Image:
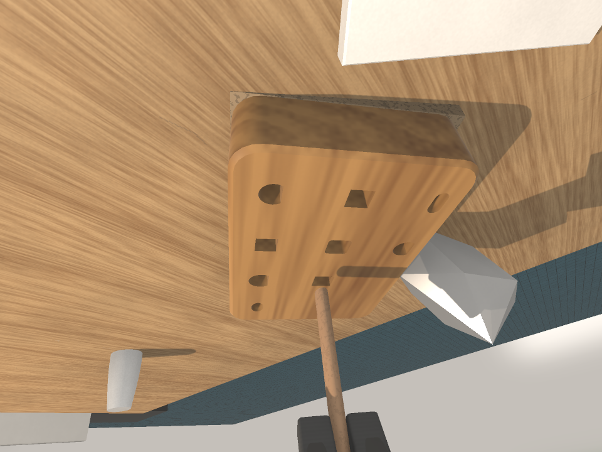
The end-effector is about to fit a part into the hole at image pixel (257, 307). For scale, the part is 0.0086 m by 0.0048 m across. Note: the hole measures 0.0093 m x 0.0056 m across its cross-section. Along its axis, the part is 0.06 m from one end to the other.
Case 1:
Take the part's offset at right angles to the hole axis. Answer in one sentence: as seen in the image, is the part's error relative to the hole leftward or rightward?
Its error is rightward.
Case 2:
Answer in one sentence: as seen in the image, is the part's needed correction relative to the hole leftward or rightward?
Its needed correction is leftward.
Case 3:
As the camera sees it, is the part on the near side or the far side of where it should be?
the near side
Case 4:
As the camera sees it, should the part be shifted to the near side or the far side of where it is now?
the far side
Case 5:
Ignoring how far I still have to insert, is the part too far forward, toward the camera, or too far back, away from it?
It's too far forward.
